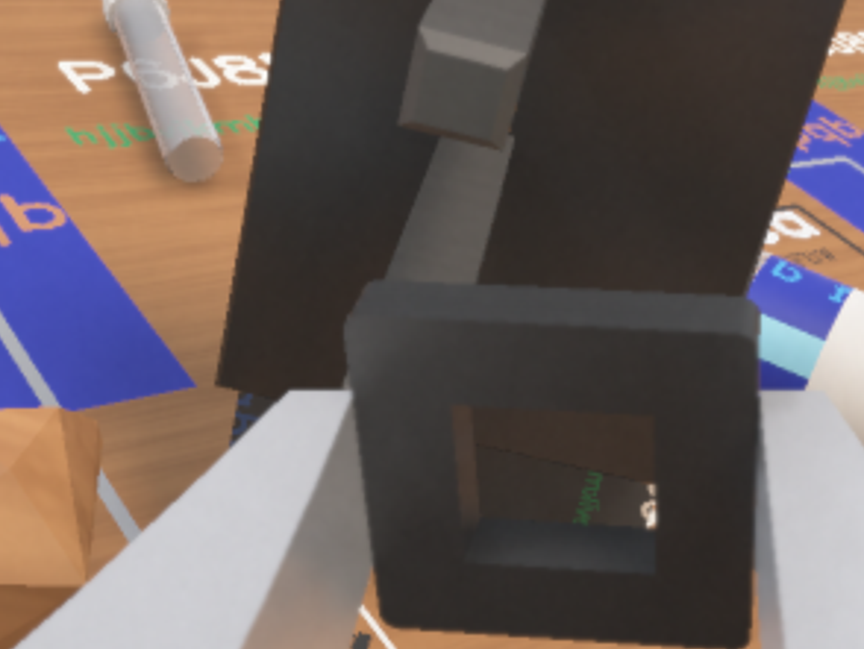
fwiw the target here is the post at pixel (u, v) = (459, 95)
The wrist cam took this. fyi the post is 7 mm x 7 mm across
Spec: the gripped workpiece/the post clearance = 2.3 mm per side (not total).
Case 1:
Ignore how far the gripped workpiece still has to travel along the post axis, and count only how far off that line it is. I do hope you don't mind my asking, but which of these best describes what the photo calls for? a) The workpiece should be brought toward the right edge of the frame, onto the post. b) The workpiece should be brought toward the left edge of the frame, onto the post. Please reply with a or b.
b

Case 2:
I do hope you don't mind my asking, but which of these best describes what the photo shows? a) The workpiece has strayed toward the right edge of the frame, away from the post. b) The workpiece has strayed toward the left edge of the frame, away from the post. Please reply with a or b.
a

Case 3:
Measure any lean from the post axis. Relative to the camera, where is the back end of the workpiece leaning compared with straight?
Away from the camera

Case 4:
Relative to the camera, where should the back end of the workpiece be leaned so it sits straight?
Toward the camera

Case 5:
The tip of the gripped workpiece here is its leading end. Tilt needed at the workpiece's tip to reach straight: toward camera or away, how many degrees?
Away, 4°

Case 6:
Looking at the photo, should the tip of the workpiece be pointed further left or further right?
It should be pointed further left.

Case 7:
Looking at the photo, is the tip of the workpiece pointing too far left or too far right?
It's pointing too far right.

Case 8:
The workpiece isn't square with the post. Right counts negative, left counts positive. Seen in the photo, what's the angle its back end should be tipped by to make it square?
-4°

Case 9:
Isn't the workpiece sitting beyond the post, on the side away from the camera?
Yes

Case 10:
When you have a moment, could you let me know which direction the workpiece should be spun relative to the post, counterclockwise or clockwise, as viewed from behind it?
Clockwise

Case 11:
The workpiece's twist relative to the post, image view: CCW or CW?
CCW
